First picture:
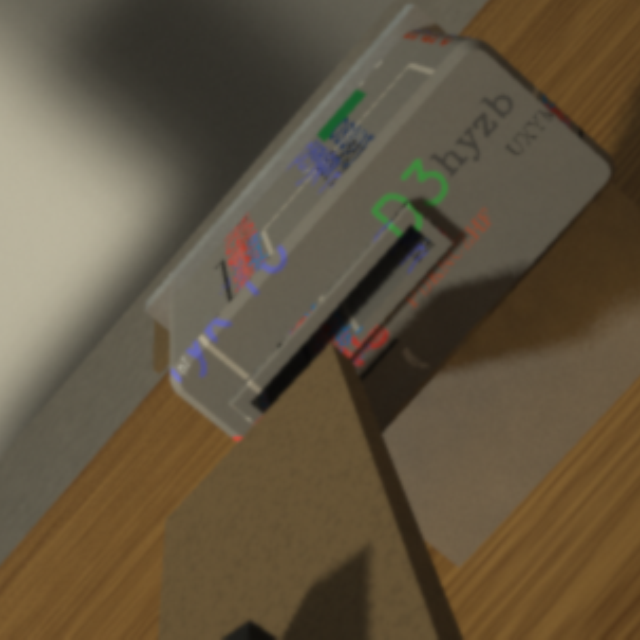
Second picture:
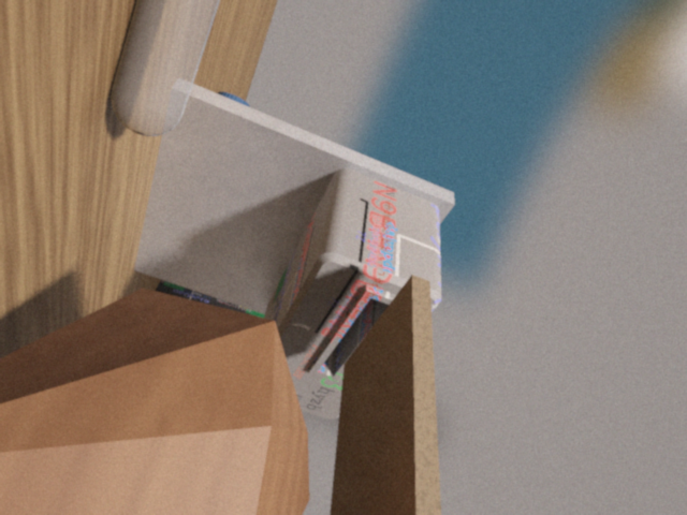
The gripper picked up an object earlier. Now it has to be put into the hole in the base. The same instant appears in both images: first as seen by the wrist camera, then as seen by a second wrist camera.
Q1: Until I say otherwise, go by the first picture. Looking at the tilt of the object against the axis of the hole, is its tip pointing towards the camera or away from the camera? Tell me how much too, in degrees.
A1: 0°
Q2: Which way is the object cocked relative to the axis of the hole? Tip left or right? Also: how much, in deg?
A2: right, 2°
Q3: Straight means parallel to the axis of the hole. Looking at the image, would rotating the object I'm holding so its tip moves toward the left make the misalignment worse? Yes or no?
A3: No
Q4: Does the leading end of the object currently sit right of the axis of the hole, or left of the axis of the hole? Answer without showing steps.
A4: left
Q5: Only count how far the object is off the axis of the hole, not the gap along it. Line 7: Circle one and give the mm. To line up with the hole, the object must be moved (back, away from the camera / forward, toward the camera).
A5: Forward, toward the camera, 10 mm
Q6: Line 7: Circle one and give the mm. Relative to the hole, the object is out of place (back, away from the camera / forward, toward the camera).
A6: Back, away from the camera, 10 mm
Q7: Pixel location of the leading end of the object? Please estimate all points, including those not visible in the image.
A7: (257, 440)
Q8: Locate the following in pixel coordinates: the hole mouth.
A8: (341, 324)
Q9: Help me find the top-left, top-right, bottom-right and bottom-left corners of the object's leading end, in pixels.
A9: (330, 342), (352, 360), (187, 536), (165, 518)
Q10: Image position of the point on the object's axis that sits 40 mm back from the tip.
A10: (277, 596)
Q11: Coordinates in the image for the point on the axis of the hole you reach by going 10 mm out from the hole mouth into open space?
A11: (352, 346)
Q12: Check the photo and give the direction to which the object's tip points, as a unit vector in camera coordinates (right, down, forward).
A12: [-0.01, -0.16, 0.99]
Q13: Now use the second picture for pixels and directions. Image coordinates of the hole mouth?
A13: (350, 341)
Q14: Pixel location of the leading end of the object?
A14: (383, 325)
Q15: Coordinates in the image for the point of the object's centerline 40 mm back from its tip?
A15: (378, 477)
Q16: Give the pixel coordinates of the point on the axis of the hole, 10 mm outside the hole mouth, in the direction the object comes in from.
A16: (347, 369)
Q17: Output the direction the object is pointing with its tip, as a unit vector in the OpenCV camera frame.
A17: [0.08, -0.69, 0.72]
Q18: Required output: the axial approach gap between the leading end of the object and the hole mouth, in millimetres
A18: 9 mm
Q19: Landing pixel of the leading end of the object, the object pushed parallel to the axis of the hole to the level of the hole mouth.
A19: (385, 299)
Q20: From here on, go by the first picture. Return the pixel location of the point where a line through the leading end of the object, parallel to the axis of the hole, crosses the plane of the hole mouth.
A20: (253, 416)
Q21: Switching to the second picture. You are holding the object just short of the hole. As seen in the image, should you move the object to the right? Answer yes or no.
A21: No
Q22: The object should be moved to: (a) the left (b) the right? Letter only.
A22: a
